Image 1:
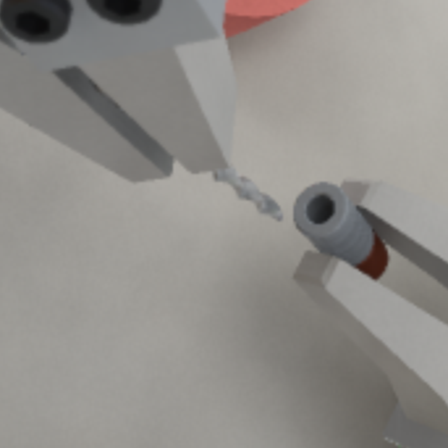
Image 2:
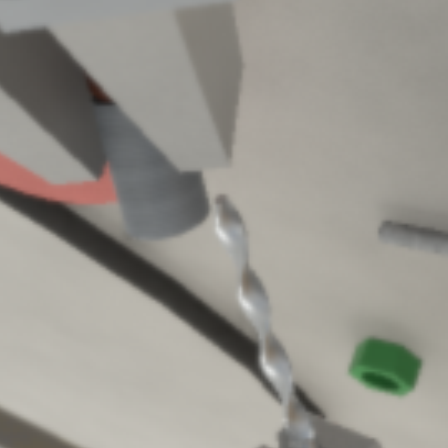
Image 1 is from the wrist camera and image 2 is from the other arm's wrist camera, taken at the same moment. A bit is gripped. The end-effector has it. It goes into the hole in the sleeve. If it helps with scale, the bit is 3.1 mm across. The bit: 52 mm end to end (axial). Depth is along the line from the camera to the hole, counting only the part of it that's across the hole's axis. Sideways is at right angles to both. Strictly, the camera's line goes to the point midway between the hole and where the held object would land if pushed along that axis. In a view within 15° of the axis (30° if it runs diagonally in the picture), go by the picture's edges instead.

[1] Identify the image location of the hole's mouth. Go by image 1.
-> (319, 208)
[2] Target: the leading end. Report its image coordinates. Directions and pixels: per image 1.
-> (275, 213)
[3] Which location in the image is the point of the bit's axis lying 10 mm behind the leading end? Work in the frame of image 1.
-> (249, 194)
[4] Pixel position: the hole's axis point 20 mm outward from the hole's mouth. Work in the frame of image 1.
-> (270, 151)
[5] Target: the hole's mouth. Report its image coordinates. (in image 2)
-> (169, 222)
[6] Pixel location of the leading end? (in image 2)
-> (220, 198)
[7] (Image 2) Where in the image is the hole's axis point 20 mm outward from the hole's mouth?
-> (219, 394)
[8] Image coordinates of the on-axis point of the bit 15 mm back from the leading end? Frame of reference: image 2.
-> (263, 329)
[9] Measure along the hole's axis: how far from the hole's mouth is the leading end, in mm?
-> 0.5 mm
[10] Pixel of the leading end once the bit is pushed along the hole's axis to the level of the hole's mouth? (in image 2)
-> (219, 194)
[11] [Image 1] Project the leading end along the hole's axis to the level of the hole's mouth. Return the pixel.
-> (276, 215)
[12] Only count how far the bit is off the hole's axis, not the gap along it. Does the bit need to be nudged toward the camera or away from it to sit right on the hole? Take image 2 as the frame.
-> Toward it
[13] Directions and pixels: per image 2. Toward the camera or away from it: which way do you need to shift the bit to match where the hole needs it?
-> Toward
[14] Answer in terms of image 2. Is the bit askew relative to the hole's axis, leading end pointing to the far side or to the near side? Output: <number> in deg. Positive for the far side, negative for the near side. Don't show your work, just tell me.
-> 4.7
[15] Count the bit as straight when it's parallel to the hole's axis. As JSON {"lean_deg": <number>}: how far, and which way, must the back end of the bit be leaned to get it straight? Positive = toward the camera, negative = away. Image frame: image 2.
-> {"lean_deg": -4.7}
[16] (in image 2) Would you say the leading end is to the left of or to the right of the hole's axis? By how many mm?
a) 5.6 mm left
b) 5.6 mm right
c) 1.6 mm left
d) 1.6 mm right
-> b
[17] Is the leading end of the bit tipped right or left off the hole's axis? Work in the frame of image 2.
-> Left
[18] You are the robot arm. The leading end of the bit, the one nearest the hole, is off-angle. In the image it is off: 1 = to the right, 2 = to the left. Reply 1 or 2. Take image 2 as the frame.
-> 2
